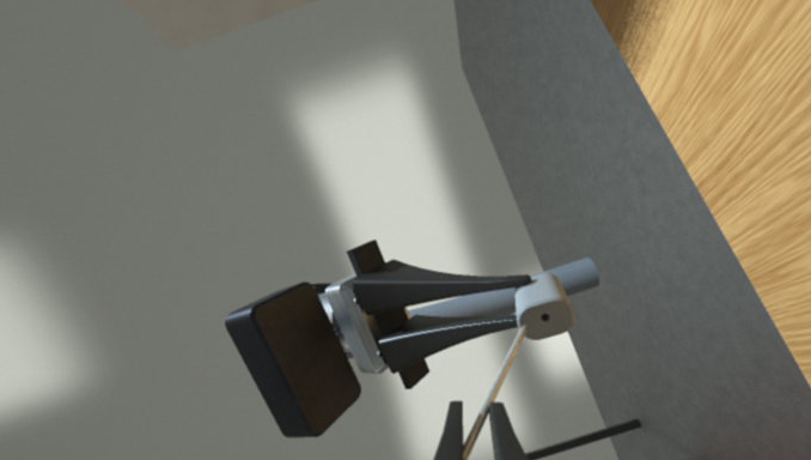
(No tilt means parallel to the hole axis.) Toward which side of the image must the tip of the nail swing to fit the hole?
Left

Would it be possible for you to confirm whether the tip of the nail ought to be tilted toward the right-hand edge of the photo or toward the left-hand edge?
It ought to be tilted toward the left-hand edge.

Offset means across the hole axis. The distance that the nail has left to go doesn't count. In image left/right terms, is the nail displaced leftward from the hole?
Yes

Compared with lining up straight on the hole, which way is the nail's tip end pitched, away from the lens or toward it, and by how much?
Toward the lens, 7°

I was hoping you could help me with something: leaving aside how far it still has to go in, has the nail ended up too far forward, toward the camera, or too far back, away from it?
forward

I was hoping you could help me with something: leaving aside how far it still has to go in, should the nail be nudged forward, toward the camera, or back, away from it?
back
